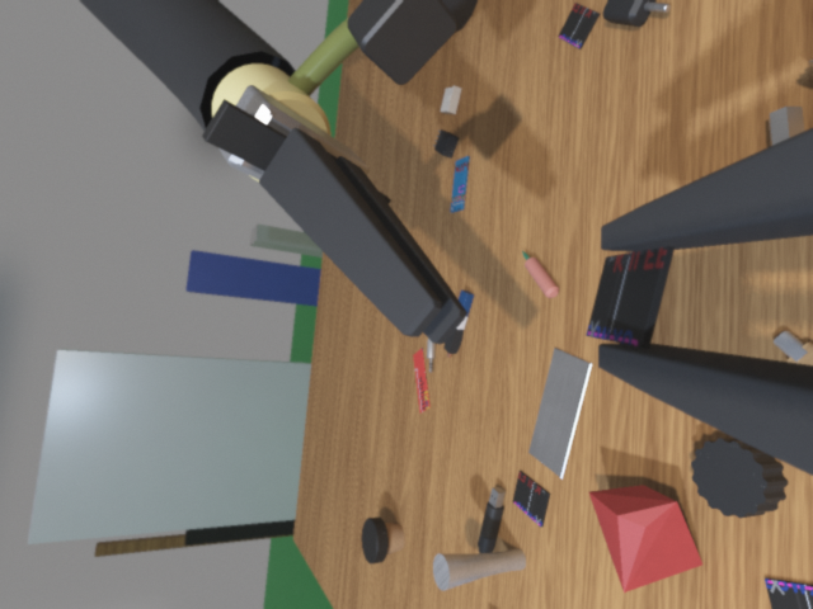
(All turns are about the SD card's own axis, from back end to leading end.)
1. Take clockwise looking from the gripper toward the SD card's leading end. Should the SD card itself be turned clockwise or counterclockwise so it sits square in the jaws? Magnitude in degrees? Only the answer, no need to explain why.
13.4 degrees counterclockwise

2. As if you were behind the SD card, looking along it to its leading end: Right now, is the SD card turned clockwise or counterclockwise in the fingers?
Clockwise
